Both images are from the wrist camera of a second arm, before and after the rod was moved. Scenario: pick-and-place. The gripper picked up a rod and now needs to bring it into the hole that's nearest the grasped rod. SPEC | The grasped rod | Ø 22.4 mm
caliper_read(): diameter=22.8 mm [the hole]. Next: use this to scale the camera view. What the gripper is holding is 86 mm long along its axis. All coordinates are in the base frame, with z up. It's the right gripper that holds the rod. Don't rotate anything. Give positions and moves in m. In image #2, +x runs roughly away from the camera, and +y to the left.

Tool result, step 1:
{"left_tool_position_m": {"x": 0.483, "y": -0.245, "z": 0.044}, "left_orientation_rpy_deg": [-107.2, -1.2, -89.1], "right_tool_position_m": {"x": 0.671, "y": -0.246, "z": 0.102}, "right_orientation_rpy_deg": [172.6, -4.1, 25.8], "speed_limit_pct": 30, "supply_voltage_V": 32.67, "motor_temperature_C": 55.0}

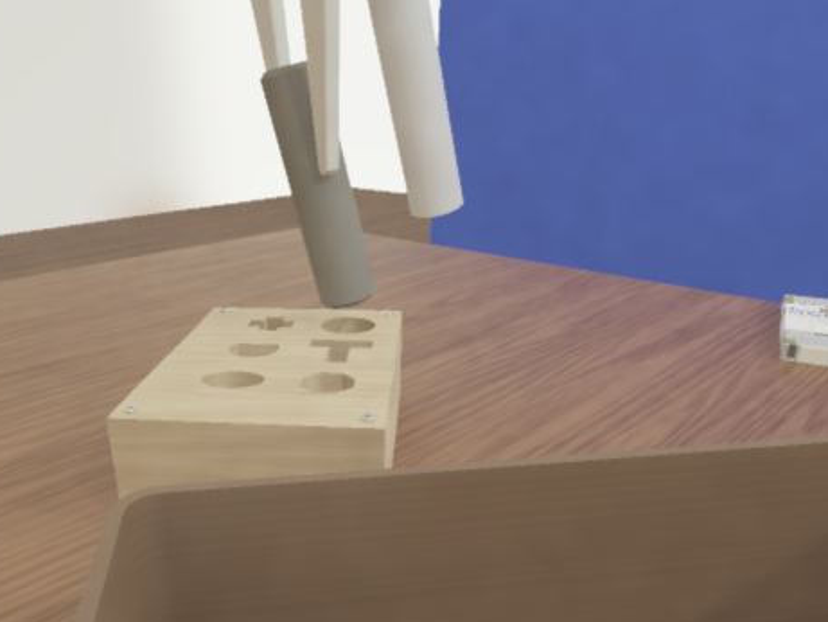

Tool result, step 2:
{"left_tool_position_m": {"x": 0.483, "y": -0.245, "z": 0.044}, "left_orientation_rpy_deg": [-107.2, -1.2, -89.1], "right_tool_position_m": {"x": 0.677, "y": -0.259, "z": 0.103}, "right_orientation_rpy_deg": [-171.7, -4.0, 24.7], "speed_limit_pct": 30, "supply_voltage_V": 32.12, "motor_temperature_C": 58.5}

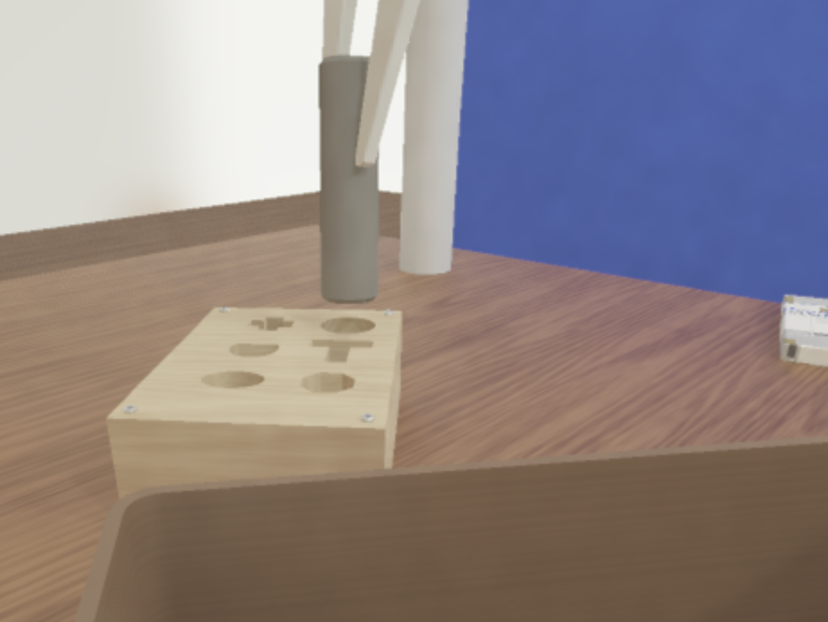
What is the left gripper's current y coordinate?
-0.245 m
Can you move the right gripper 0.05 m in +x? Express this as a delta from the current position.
{"x": 0.050, "y": 0.000, "z": 0.000}
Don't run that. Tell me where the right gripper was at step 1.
{"x": 0.671, "y": -0.246, "z": 0.102}
